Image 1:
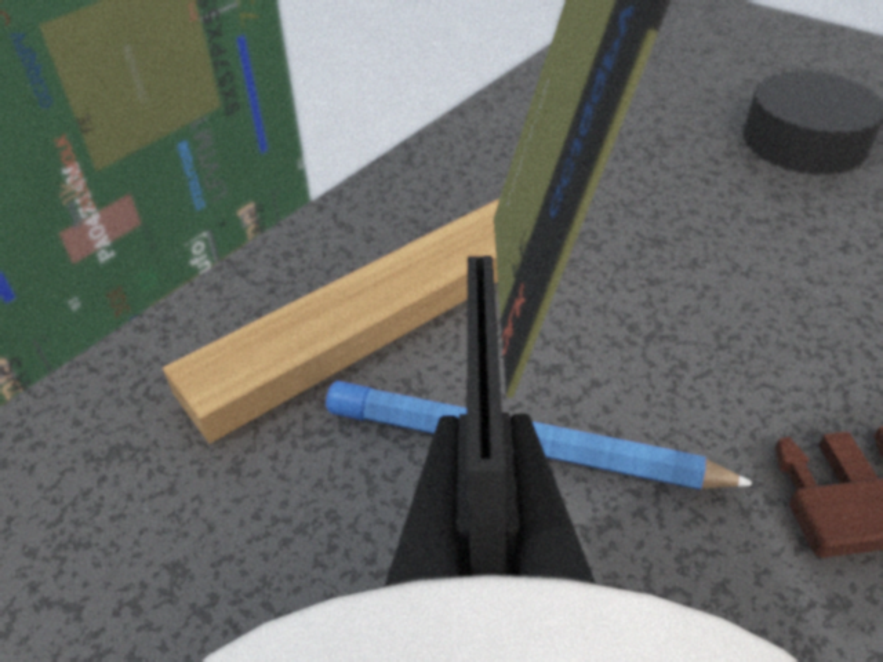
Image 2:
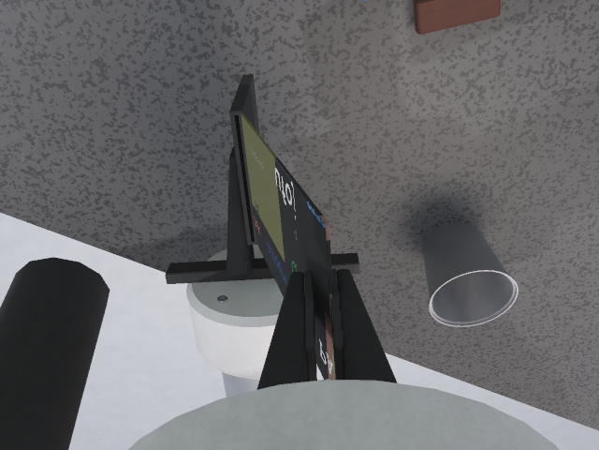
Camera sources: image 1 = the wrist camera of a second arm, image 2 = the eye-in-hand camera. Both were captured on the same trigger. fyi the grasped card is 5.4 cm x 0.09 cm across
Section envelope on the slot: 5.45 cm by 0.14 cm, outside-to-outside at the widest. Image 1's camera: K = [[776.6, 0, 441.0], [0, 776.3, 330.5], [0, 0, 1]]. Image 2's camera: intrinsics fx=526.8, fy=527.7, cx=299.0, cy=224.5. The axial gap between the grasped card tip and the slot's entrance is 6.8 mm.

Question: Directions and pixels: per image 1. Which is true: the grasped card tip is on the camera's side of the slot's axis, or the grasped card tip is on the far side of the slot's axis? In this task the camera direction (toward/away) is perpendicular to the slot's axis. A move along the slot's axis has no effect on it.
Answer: far side

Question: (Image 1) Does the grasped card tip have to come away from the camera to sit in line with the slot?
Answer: no

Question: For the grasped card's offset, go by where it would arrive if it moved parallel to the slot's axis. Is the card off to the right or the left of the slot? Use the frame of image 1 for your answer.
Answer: It's off to the right.

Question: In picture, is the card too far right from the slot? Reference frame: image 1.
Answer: Yes

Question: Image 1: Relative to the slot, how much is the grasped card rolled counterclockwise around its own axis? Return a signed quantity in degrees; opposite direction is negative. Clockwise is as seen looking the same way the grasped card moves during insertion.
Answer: 0.0

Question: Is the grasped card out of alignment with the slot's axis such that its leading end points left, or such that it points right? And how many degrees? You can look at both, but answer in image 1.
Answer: left, 17.9°
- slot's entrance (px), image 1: (482, 339)
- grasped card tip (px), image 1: (500, 291)
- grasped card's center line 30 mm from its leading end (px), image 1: (568, 101)
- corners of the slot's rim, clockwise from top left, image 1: (476, 261), (483, 260), (491, 454), (479, 454)
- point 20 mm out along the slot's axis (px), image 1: (478, 221)
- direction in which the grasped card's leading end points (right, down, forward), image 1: [-0.26, 0.82, 0.52]
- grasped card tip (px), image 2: (250, 183)
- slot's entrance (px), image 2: (245, 182)
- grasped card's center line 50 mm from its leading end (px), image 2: (289, 248)
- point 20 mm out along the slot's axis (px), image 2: (240, 207)
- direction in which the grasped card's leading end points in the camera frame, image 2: [-0.31, -0.45, 0.84]
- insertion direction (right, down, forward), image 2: [0.00, -0.50, 0.86]
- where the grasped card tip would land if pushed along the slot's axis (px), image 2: (252, 175)
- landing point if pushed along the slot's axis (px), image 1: (501, 329)
